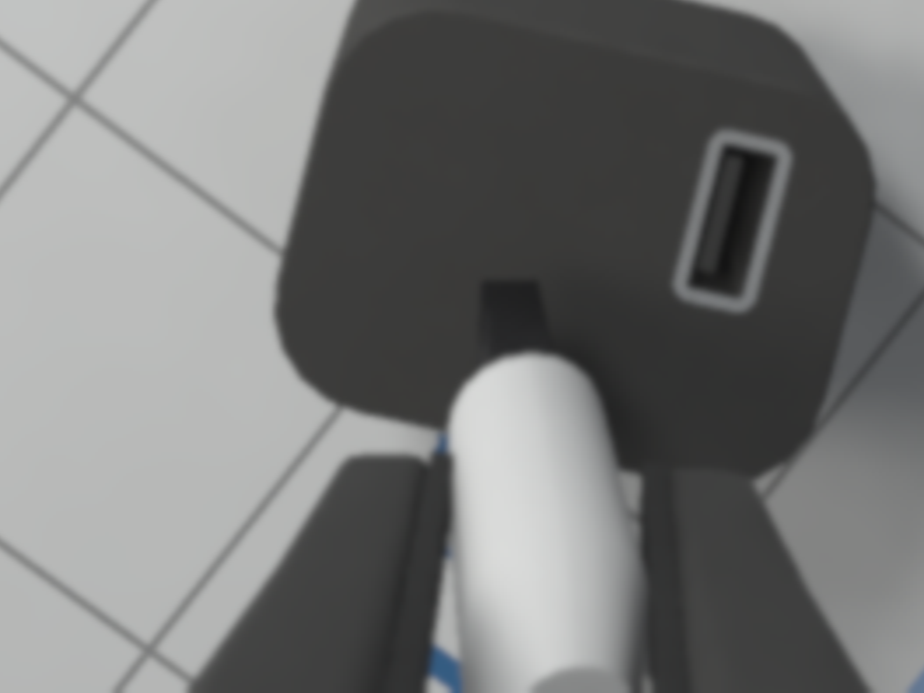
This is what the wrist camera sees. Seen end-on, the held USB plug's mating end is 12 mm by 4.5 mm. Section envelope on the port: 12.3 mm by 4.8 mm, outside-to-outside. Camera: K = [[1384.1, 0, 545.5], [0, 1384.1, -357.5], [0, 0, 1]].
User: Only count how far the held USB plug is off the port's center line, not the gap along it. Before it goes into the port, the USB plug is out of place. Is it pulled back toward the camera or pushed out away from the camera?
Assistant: Pushed out
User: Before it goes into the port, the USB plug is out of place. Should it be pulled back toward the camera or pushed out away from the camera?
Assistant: Pulled back
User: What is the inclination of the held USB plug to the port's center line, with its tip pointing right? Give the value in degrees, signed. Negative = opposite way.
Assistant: -4
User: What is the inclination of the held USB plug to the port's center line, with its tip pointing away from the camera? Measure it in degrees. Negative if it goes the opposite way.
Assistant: -4
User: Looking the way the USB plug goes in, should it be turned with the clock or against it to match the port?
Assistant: With it
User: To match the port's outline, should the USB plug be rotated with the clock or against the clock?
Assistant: with
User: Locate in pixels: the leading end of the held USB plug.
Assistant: (505, 352)
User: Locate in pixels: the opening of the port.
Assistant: (732, 221)
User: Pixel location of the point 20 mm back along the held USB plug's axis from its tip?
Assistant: (538, 543)
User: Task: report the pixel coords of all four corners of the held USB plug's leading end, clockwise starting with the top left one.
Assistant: (479, 278), (538, 277), (531, 424), (473, 426)
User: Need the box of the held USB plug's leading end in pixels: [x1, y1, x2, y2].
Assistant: [473, 277, 538, 426]
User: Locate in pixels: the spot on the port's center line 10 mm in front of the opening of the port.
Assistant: (756, 283)
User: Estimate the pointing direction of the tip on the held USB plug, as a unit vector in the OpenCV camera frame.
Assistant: [-0.13, -0.10, 0.99]
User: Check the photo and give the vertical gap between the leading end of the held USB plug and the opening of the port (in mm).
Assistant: 4.2
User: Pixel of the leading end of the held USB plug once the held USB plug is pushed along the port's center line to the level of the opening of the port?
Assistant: (505, 323)
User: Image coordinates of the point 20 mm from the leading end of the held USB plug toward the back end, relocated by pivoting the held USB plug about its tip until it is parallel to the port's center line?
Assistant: (509, 527)
